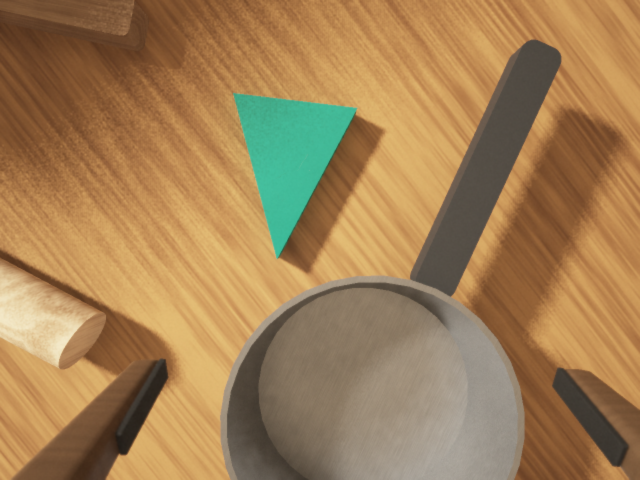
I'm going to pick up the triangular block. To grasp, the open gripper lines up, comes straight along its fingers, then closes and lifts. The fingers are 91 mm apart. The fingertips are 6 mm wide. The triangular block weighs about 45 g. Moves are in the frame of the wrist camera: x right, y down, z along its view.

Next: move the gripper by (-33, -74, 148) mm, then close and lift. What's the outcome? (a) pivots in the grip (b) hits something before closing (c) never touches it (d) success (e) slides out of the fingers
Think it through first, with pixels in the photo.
Open fingertips: (208, 169) and (356, 172)
Their height above the table: 7 mm
Way in: clear.
The fingers overlap it by 8 mm from their tips.
Width at the pads: 43 mm
Once gripped, the pads press on it about 20° from head-on.
Weight: about 45 g
Center of mass: (289, 156)
The pads can hold that.
Answer: d
